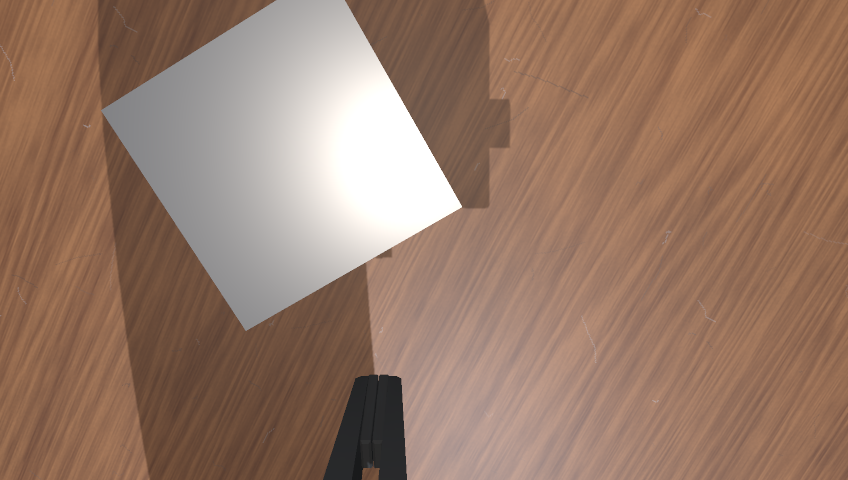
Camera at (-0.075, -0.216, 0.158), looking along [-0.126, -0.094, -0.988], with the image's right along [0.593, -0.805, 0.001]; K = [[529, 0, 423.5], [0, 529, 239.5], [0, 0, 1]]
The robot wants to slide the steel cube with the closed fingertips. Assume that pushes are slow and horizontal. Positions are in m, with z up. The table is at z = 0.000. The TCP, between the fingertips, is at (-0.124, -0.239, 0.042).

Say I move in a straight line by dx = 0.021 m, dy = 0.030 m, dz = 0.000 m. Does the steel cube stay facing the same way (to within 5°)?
Yes

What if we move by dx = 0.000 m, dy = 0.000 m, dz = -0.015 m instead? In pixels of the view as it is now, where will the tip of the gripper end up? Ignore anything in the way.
(384, 361)
